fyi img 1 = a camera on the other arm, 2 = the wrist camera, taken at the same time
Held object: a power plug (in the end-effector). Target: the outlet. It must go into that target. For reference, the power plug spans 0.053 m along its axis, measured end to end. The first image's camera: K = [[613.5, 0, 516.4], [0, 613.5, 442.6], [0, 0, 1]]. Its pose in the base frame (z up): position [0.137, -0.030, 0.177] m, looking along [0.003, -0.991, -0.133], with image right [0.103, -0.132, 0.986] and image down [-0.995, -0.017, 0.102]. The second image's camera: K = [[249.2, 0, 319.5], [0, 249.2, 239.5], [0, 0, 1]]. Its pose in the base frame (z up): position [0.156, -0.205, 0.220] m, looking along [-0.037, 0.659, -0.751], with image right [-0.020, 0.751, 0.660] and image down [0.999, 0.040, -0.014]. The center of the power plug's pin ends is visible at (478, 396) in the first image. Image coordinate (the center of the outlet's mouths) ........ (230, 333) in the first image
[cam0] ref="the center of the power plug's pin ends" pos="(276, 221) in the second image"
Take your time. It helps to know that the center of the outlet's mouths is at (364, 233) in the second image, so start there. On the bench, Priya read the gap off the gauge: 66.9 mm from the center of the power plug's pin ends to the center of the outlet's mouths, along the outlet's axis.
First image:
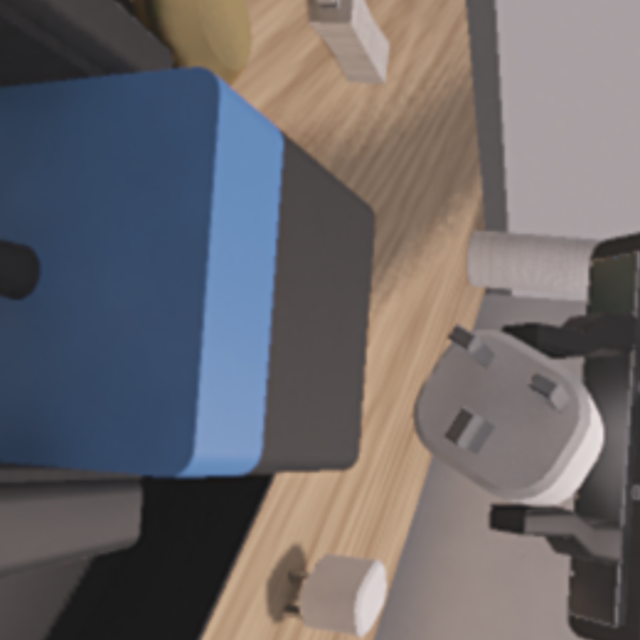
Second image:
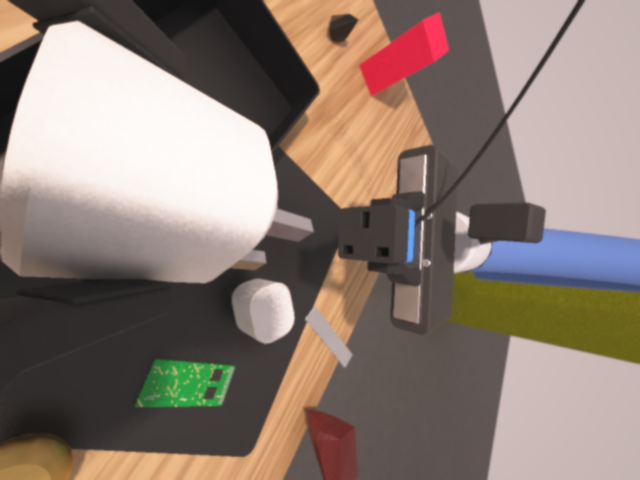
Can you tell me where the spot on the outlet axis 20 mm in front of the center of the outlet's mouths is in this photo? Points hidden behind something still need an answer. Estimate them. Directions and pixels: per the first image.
(324, 360)
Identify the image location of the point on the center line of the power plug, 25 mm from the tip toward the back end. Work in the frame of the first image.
(505, 417)
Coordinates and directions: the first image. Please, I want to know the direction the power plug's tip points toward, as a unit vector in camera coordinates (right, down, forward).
[-0.22, -0.15, -0.96]
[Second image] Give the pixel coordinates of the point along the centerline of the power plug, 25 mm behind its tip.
(197, 199)
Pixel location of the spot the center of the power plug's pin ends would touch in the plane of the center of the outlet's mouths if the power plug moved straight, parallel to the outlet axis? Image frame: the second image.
(379, 233)
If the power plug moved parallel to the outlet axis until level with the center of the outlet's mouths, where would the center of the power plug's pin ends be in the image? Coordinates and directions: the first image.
(298, 336)
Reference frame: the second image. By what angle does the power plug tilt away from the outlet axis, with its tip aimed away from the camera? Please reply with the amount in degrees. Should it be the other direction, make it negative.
-1.3
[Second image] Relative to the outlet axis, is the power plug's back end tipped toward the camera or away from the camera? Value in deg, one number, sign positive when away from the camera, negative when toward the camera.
1.3
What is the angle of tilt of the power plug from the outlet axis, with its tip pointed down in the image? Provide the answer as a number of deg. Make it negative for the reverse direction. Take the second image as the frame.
6.8
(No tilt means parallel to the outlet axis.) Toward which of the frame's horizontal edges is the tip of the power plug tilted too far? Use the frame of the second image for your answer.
Toward the bottom edge
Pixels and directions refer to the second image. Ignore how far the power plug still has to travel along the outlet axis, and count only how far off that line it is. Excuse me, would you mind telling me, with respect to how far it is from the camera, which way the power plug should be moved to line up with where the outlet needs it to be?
Farther from the camera
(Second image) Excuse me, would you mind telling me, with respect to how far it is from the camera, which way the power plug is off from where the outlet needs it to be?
Too near the camera
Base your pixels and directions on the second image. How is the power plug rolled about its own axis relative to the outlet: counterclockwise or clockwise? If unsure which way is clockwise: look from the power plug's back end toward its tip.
counterclockwise
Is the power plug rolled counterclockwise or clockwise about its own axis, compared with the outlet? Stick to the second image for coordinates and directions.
counterclockwise
